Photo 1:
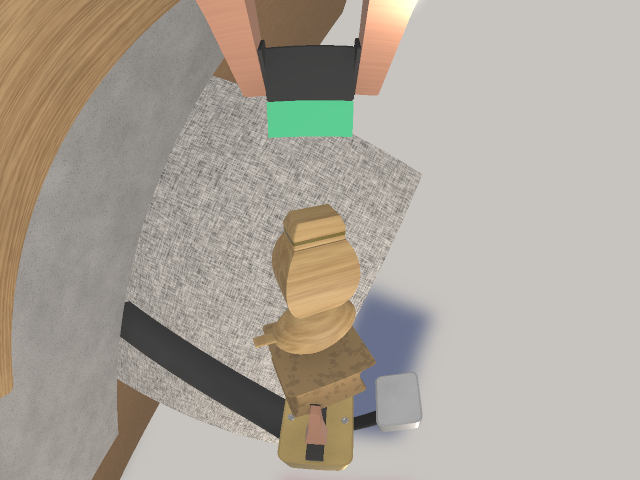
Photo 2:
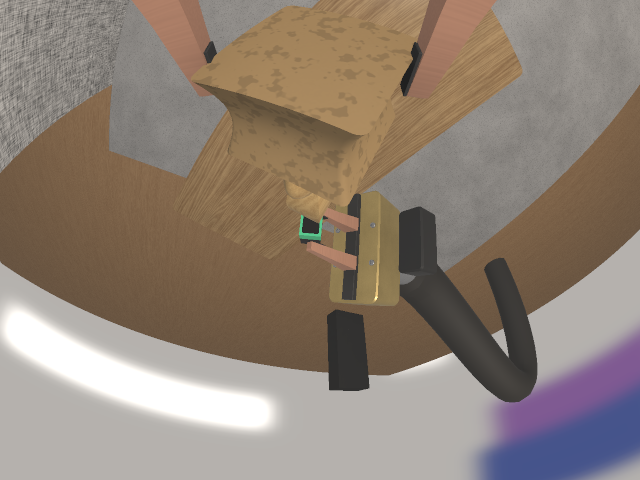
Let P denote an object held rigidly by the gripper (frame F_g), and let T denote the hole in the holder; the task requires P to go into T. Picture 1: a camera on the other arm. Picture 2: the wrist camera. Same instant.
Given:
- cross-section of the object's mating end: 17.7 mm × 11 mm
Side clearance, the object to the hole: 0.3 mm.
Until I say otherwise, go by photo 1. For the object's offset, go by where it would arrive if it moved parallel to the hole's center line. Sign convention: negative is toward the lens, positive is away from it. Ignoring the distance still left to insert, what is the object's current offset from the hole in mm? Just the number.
-3.2
